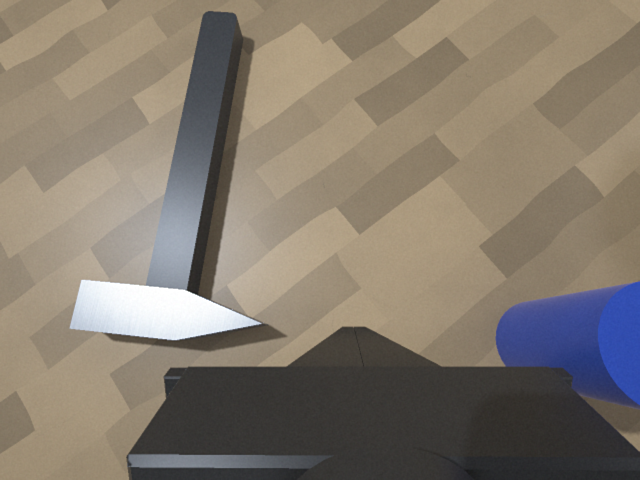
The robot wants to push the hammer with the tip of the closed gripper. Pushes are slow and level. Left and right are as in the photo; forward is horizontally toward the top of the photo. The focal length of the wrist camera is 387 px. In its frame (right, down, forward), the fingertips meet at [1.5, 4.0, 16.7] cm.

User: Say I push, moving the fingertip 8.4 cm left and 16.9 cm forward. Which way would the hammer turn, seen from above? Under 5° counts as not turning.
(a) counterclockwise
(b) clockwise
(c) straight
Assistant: a

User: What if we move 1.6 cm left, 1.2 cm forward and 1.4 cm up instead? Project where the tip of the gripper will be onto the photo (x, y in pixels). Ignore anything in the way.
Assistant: [314, 302]

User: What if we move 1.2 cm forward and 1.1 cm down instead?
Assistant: [351, 305]
